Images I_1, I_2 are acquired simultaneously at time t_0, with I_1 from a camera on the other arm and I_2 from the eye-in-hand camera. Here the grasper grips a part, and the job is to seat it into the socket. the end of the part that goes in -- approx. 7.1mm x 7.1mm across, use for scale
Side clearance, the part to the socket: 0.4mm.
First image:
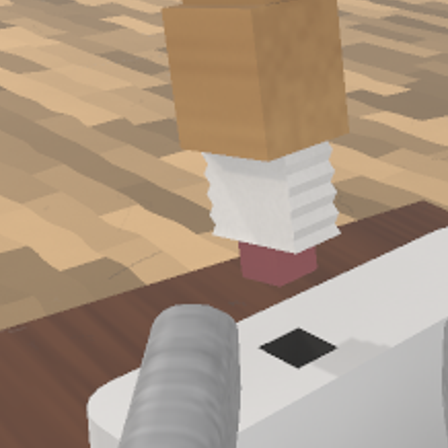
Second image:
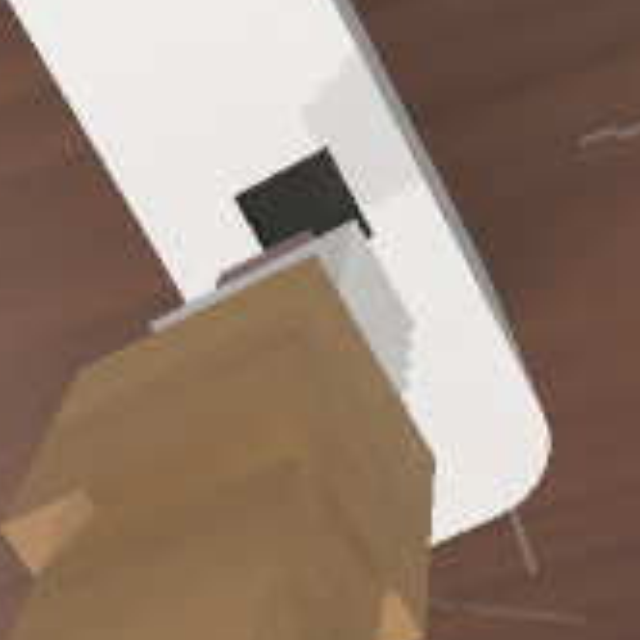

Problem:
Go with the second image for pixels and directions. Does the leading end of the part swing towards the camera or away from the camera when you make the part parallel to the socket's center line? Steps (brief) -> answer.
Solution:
Leading end at [289, 291]
30 mm back along its center line: [227, 513]
If it were straight, that would be at [297, 481]
The difference has a component of 30.9 px away from the camera
At about 16.73 px/mm, that's 30.9 / 16.73 = 1.8 mm
Its rear end leans asin(1.8 / 30) = 3° that way, so its leading end points towards the camera
=> away
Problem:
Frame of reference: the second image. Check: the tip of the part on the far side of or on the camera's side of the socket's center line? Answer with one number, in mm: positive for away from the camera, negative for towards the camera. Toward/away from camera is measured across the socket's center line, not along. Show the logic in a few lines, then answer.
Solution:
The second image: leading end at [289, 291], socket at [303, 216]
The first image: leading end at [280, 273], socket at [298, 347]
Let g be the gap along the axis, d the offset away from the second image's camera, and s the offset to the right in the second image
s ≈ -1.3 mm
In the second image it looks 5.1 mm out along the axis: 0.29 g + 0.96 d + 0.02 s = 5.1
In the first image it looks 9.8 mm out along the axis: 0.86 g - 0.18 d - 0.47 s = 9.8
Solving: g = 11.1 mm, d = 2.0 mm
=> 2.0
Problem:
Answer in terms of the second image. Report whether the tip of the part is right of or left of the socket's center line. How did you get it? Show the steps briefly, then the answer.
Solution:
Leading end at [289, 291], socket at [303, 216]
Gap along the axis ≈ 11.0 mm
Pushed straight in, it lands at [287, 243]
Its miss has a component of 17.6 px left
Scale that way ≈ 13.25 px/mm
Offset = 17.6 / 13.25 = 1.3 mm
=> left
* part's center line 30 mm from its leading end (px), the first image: [254, 51]
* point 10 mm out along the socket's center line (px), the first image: [298, 282]
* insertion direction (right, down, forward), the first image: [0.00, 0.93, 0.36]
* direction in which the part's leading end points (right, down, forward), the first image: [0.10, 0.96, 0.27]
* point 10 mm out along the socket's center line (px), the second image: [306, 257]
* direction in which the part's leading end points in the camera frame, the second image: [0.22, -0.50, 0.84]
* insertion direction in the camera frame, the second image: [0.10, -0.44, 0.89]
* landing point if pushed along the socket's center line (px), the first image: [280, 345]
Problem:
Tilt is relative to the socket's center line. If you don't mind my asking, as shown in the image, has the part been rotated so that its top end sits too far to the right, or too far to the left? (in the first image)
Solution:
Its top end sits 6° too far to the left.
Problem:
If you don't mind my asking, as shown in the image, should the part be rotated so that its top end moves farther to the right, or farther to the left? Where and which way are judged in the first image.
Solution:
Its top end should move 6° farther to the right.
